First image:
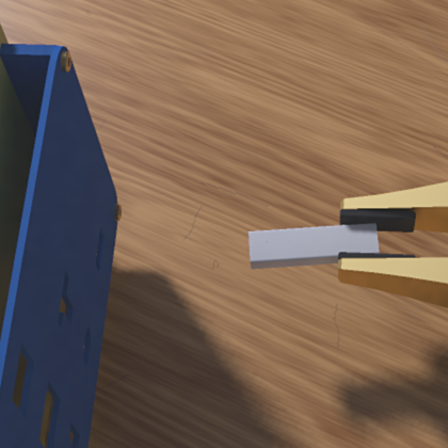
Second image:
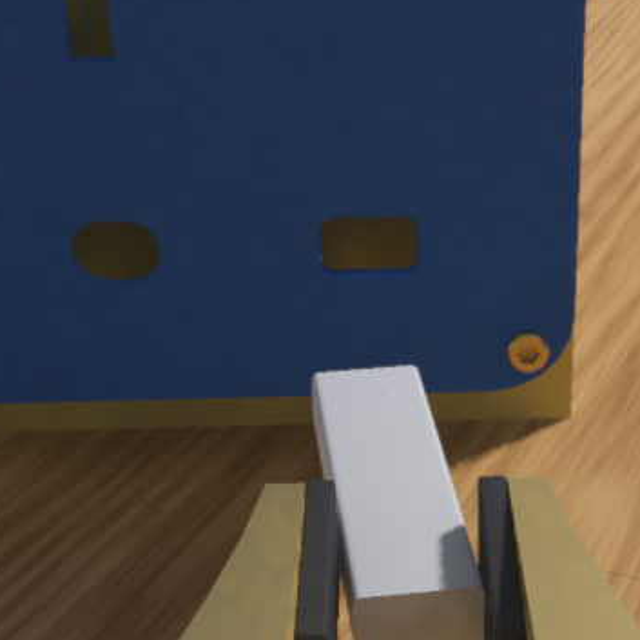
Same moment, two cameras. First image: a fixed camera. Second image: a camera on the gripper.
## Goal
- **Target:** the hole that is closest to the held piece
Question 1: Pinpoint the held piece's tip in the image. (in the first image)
(249, 250)

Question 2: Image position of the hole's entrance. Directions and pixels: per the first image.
(100, 249)

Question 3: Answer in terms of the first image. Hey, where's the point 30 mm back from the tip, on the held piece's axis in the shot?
(358, 243)

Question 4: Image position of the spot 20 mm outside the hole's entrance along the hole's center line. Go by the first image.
(171, 252)

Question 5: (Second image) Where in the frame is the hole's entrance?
(368, 247)

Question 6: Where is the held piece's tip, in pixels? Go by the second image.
(365, 395)

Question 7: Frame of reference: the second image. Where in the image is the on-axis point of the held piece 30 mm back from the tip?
(410, 582)

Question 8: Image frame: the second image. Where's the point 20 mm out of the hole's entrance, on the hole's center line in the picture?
(367, 321)

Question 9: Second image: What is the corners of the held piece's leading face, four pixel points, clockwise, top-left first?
(311, 373), (417, 365), (418, 417), (314, 425)

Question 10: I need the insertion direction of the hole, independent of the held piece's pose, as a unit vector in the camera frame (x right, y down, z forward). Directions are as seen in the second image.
[-0.02, -0.51, 0.86]

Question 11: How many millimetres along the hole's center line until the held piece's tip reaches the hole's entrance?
42 mm

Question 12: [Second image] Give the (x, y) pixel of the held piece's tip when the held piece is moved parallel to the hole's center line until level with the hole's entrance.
(369, 221)

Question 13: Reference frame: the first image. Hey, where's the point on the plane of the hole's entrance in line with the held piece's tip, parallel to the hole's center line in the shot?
(98, 244)

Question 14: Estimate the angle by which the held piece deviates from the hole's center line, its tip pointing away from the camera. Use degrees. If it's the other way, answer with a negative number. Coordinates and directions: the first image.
-3

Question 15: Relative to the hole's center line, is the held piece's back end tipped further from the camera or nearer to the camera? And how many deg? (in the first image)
further, 3 deg

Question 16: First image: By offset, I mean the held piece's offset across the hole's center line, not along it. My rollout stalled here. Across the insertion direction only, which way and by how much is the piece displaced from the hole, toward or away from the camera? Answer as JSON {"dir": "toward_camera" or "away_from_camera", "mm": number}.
{"dir": "toward_camera", "mm": 3}

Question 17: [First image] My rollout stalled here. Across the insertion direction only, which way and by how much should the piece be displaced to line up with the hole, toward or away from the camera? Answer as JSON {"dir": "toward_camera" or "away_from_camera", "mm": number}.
{"dir": "away_from_camera", "mm": 3}

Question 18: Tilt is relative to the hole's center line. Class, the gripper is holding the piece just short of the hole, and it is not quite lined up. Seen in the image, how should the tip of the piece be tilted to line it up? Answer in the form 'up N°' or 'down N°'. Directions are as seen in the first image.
up 6°

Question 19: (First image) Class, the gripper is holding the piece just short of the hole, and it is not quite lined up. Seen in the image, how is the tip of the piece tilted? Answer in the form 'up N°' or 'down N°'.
down 6°

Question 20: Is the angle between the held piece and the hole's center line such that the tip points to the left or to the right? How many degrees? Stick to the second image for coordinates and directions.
left, 7 deg

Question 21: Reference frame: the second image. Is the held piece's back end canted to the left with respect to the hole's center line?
no
